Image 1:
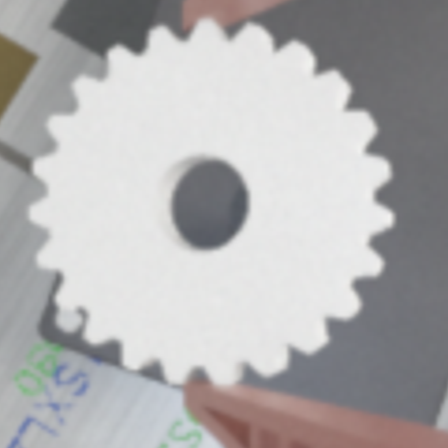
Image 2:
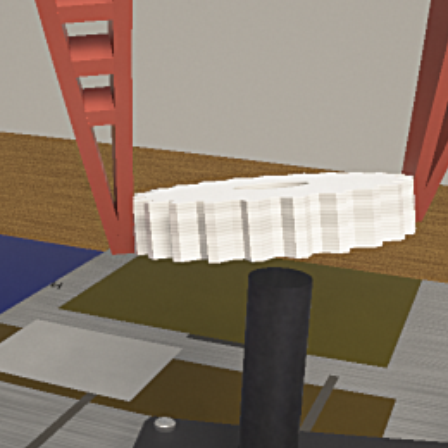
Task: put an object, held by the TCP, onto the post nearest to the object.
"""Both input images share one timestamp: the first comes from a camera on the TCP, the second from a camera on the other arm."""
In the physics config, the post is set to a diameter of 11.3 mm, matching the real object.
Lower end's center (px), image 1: (215, 206)
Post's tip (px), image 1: (266, 214)
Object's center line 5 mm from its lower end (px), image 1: (208, 204)
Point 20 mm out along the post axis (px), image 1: (268, 194)
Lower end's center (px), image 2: (274, 236)
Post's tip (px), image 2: (280, 277)
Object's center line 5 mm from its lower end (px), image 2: (272, 209)
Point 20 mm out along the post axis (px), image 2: (289, 165)
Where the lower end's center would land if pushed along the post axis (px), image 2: (272, 263)
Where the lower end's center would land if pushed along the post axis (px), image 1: (216, 211)

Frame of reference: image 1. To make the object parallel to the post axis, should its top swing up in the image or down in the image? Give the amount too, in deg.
Up, 6°

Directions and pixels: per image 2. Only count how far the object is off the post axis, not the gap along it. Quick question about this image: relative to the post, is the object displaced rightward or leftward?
It's displaced leftward.

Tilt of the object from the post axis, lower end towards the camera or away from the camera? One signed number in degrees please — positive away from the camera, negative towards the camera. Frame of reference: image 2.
-8
